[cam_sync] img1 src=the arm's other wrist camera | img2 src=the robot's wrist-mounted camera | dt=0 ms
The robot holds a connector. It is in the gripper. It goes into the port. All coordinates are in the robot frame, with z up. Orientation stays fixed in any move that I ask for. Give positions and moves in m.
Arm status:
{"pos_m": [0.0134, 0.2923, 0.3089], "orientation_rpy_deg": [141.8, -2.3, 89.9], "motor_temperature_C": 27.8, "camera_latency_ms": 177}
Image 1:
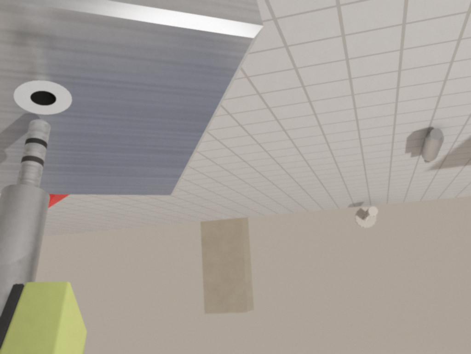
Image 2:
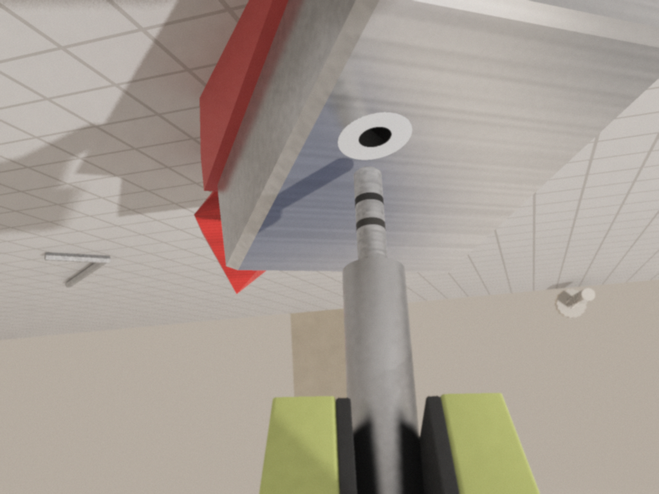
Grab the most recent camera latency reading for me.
177 ms
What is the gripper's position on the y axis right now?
0.2923
